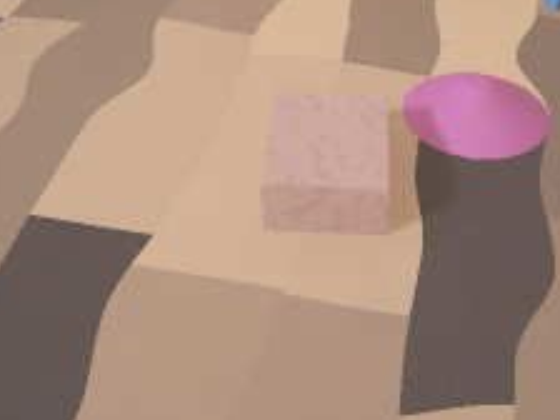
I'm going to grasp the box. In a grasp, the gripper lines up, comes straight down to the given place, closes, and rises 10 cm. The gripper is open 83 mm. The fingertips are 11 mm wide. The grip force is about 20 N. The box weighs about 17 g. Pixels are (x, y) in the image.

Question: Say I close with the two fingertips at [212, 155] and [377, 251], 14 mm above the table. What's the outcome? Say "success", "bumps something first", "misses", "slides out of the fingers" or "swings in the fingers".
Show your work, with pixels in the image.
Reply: Way in: clear.
The fingers overlap it by 9 mm from their tips.
They meet a corner or a slope.
That's too steep for friction to hold.
Answer: slides out of the fingers
